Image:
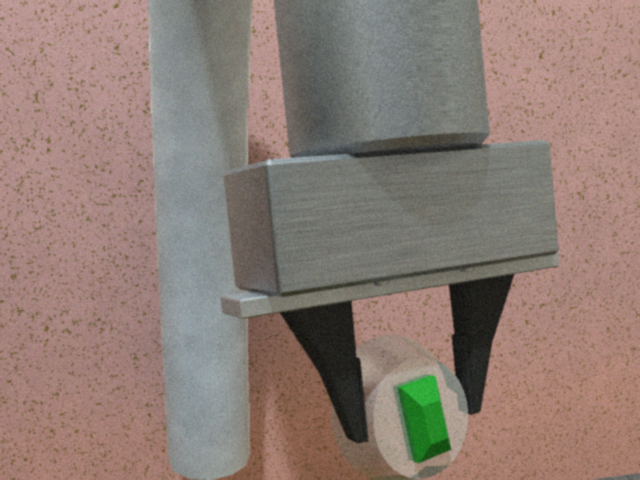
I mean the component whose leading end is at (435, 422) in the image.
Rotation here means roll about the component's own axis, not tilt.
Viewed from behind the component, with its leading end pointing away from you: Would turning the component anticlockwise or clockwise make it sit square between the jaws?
Anticlockwise
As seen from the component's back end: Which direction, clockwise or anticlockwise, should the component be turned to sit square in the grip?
Anticlockwise
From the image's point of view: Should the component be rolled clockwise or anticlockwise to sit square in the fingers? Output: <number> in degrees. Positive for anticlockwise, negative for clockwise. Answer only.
-6.6
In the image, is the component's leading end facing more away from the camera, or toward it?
Toward
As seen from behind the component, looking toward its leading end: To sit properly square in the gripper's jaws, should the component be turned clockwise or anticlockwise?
Anticlockwise
